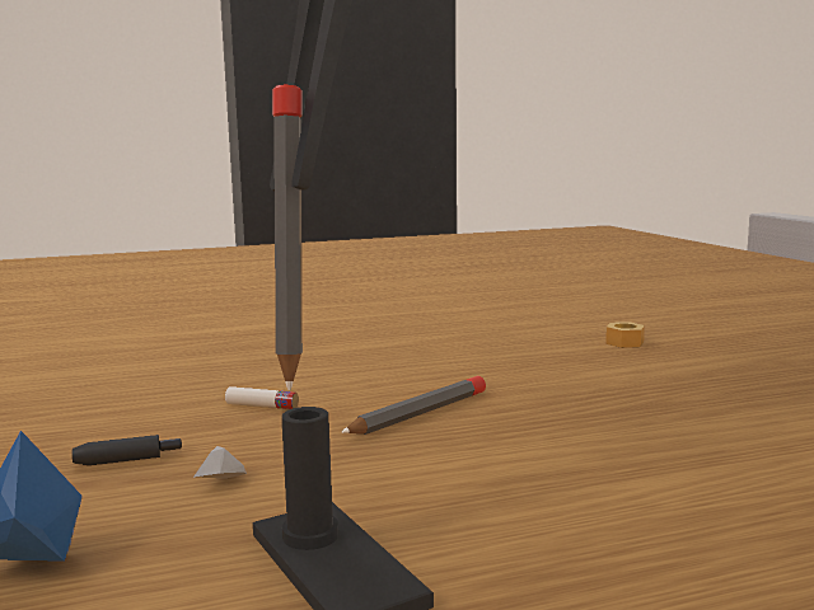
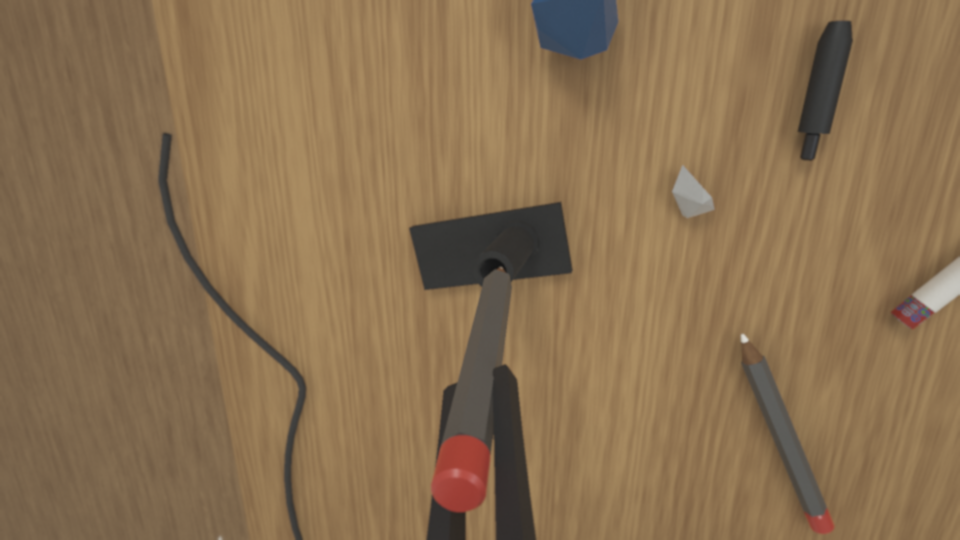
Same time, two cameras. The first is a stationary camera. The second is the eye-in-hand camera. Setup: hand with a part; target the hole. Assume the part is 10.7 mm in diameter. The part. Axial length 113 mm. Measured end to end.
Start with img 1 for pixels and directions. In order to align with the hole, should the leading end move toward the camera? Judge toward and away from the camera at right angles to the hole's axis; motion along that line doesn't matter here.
yes

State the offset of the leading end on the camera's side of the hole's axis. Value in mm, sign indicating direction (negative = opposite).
-5

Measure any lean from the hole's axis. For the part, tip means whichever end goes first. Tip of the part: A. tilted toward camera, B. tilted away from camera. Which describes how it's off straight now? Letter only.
A

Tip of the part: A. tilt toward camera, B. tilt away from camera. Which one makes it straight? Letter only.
B

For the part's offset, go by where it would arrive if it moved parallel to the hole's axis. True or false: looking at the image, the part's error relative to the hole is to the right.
False

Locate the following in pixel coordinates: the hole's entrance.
(305, 413)

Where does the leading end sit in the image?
(289, 390)

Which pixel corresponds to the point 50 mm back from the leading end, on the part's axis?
(288, 257)

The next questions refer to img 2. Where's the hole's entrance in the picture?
(492, 271)

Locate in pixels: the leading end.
(500, 268)

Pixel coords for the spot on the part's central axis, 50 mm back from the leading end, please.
(488, 331)

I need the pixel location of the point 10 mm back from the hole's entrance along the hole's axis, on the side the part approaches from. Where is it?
(486, 279)

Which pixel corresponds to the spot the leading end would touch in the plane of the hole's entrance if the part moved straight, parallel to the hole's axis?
(505, 262)

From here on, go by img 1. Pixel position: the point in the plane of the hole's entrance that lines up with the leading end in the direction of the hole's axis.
(290, 410)

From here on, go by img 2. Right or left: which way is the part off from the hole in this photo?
It's off to the right.

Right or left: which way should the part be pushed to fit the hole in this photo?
It should be pushed to the left.
